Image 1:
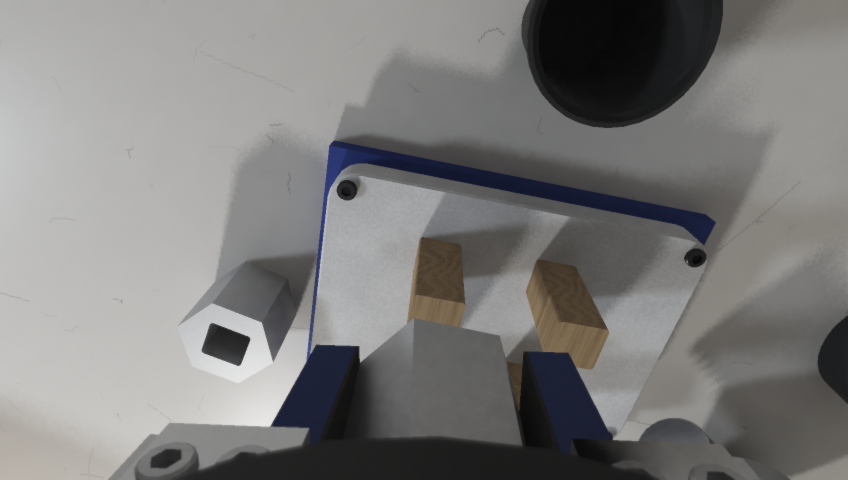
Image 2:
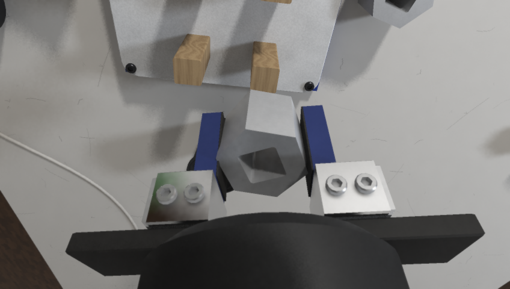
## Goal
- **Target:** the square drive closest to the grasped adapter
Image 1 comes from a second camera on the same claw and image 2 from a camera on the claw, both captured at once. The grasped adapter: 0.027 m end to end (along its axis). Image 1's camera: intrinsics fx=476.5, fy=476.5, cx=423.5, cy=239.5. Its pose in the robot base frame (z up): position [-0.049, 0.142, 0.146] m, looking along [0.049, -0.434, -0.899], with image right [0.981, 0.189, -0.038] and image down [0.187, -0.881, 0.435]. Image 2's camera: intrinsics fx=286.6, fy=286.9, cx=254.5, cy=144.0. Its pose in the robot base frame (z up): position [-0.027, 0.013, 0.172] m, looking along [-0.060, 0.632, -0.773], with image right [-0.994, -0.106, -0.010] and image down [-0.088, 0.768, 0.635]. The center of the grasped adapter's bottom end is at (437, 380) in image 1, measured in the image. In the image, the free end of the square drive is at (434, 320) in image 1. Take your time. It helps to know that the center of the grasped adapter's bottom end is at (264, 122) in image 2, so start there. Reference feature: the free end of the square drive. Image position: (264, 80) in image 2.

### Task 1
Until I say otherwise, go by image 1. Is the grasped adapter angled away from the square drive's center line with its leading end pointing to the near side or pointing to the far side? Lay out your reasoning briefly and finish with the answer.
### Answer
Leading end at (437, 380)
10 mm back along its center line: (438, 423)
If it were straight, that would be at (436, 421)
The difference has a component of 1.9 px to the far side
At about 4.29 px/mm, that's 1.9 / 4.29 = 0.4 mm
Its rear end leans asin(0.4 / 10) = 2° that way, so its leading end points to the near side
Answer: near side
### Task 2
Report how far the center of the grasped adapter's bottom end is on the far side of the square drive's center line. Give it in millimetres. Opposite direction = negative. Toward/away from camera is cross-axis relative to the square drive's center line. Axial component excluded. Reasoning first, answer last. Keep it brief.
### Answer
Image 1: leading end at (437, 380), square drive at (434, 320)
Image 2: leading end at (264, 122), square drive at (264, 80)
Let g be the gap along the axis, d the offset away from image 1's camera, and s the offset to the right in image 1
s ≈ 0.8 mm
In image 1 it looks 11.3 mm out along the axis: 0.58 g + 0.82 d = 11.3
In image 2 it looks 16.7 mm out along the axis: 0.45 g - 0.89 d + 0.02 s = 16.7
Solving: g = 26.8 mm, d = -5.2 mm
Answer: -5.2
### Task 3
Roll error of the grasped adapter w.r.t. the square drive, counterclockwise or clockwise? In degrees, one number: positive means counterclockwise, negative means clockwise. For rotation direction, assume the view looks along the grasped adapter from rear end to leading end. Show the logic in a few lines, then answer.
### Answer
Across its leading end, its midline runs from (369, 394) to (507, 366)
Matched to the square drive, that would run from (366, 370) to (506, 390)
So it's rolled about 27° counterclockwise
Answer: +27
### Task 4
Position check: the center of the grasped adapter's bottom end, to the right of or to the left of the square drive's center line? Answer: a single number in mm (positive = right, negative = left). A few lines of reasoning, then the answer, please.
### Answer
Leading end at (437, 380), square drive at (434, 320)
Gap along the axis ≈ 26.8 mm
Pushed straight on, it lands at (438, 302)
Its miss has a component of 3.4 px right
Scale that way ≈ 4.12 px/mm
Offset = 3.4 / 4.12 = 0.8 mm
Answer: +0.8
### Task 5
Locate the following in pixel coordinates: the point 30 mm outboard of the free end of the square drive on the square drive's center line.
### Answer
(432, 414)
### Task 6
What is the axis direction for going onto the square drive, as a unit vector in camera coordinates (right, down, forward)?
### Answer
[0.04, -0.44, 0.90]
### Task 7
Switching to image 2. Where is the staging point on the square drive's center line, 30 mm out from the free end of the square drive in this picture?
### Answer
(265, 115)
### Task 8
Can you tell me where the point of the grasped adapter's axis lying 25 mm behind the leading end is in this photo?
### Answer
(262, 161)
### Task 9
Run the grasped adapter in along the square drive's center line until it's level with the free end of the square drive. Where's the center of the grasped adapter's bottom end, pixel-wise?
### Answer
(263, 90)
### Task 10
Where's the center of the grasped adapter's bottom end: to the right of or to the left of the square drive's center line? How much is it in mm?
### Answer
left, 0.7 mm
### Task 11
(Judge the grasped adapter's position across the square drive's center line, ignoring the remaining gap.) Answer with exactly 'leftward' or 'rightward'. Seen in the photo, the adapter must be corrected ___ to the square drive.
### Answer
rightward
